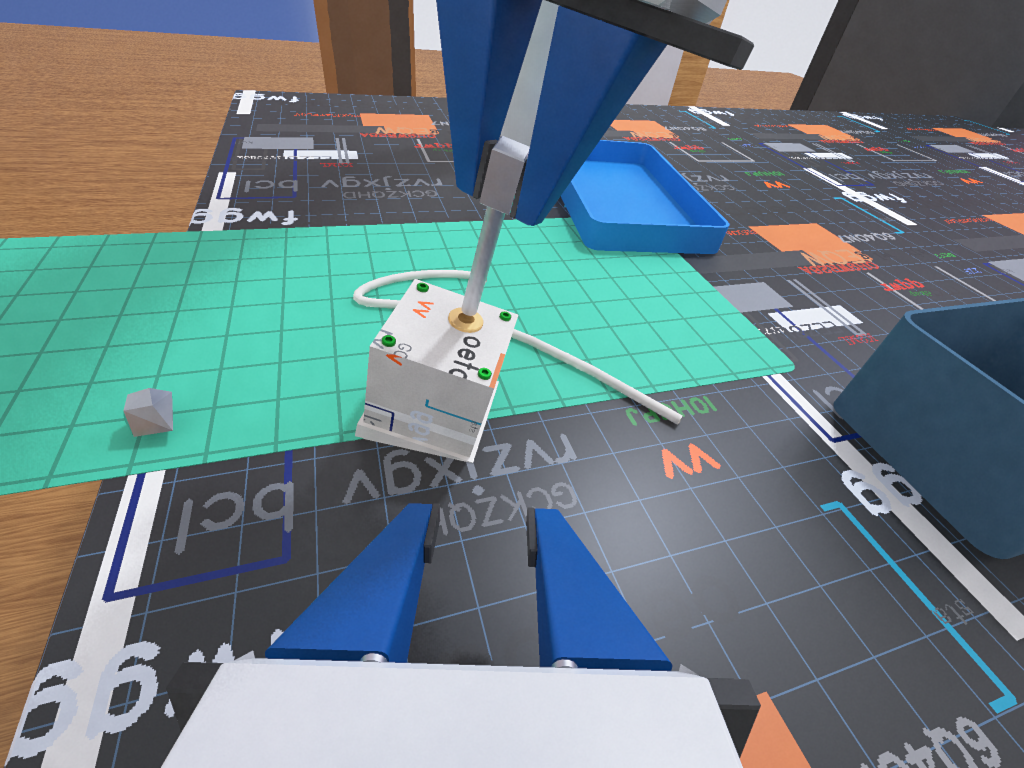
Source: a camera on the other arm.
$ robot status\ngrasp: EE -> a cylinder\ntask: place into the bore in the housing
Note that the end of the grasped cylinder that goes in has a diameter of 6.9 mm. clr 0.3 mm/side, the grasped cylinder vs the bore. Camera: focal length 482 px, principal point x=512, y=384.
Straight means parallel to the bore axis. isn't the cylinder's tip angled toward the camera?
no
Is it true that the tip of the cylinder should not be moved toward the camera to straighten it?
No
